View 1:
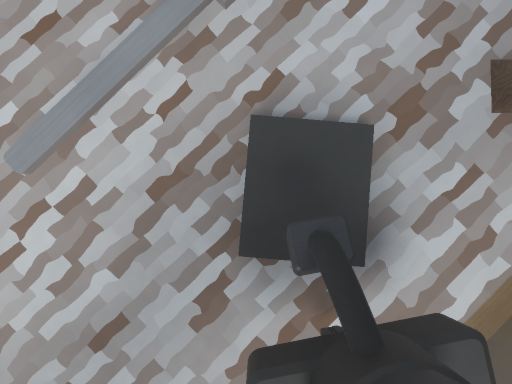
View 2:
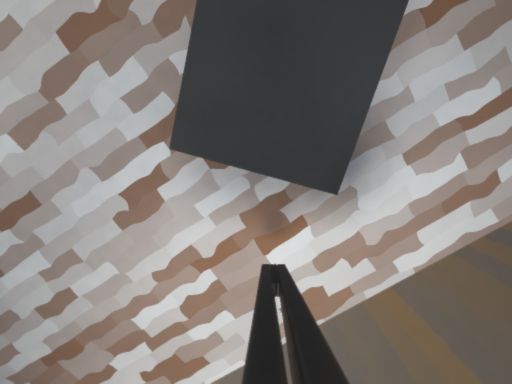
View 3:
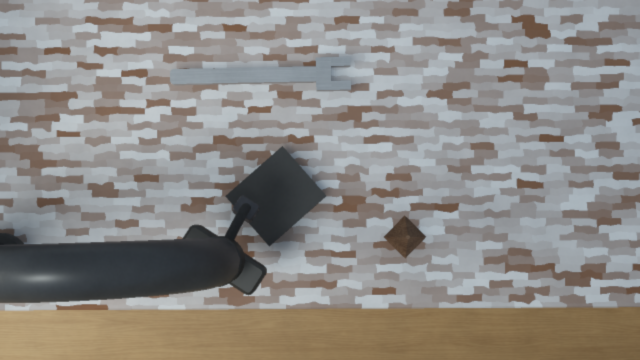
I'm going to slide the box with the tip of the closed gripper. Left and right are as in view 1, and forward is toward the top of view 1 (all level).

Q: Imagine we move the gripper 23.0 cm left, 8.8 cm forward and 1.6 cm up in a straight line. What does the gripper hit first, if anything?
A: Nothing
